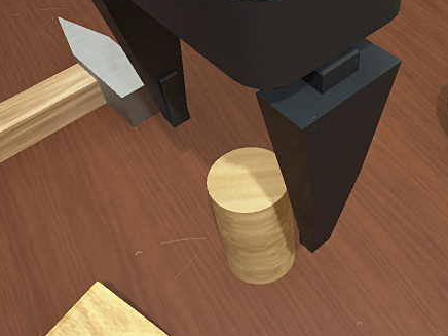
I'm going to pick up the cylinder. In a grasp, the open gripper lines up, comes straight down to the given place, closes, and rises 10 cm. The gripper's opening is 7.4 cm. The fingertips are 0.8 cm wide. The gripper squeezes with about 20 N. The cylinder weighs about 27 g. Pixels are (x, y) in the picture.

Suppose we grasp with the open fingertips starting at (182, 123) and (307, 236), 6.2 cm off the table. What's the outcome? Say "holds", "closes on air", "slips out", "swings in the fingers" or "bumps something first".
closes on air
